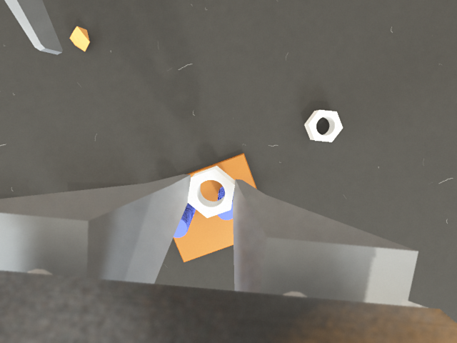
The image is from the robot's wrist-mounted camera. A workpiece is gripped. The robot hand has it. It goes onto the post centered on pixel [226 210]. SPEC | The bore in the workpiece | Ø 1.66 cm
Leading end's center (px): (213, 188)
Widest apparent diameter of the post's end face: 20 px
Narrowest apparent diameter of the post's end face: 19 px
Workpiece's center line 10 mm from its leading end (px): (211, 192)
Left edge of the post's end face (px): (216, 210)
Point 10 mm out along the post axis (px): (226, 214)
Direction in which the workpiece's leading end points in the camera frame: [0.04, -0.15, 0.99]
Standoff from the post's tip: 2.5 cm
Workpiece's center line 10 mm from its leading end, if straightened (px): (212, 192)
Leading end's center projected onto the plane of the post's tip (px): (215, 180)

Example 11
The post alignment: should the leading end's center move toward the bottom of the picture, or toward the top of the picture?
Down
